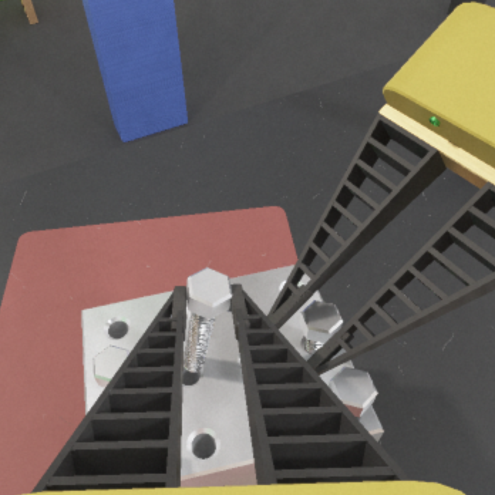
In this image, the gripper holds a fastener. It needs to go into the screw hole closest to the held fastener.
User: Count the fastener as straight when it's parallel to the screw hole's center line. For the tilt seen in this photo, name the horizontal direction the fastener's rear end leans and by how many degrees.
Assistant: Right, 11°
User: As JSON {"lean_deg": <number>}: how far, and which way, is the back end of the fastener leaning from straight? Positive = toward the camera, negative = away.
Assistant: {"lean_deg": 3}
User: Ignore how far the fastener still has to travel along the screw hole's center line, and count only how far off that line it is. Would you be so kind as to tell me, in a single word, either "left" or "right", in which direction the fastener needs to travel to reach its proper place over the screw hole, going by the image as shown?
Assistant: left
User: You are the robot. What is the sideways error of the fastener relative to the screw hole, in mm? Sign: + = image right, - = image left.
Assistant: +3.4 mm
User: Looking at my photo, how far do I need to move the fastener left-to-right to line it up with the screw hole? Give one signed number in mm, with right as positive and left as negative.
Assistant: -3.4 mm
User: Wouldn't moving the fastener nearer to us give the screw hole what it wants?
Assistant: Yes
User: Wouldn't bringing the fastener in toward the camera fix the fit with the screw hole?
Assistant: Yes
